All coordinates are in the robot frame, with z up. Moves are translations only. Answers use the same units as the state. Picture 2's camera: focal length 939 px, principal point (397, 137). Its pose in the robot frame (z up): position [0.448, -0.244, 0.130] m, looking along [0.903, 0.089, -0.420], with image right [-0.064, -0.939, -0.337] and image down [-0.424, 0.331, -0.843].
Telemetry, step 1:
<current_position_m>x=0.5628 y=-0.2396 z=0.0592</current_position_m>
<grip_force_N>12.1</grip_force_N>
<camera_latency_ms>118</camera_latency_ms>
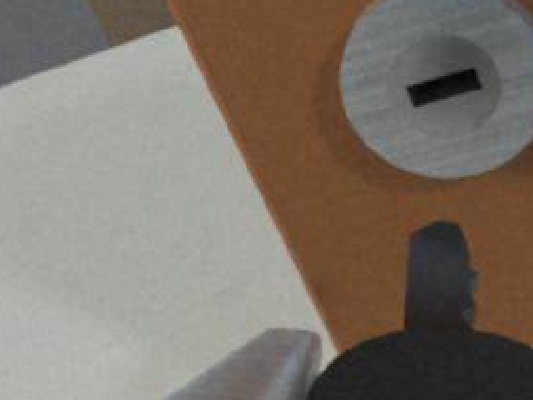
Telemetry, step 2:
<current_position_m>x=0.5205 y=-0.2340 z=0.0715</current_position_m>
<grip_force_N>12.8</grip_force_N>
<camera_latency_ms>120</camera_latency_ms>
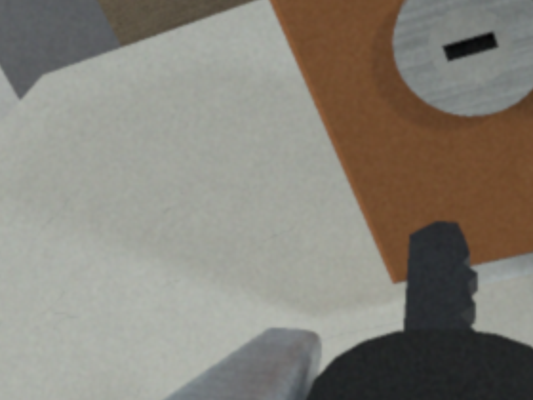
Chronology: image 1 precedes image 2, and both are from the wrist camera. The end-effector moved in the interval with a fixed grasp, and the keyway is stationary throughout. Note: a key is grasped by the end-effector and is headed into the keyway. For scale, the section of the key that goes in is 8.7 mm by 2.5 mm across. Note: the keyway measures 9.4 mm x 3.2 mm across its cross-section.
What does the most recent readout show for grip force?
12.8 N
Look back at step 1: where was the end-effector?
x=0.5628 y=-0.2396 z=0.0592
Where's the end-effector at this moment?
x=0.5205 y=-0.2340 z=0.0715
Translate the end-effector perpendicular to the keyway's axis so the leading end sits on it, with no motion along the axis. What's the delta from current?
x=-0.0001 y=-0.0005 z=-0.0005
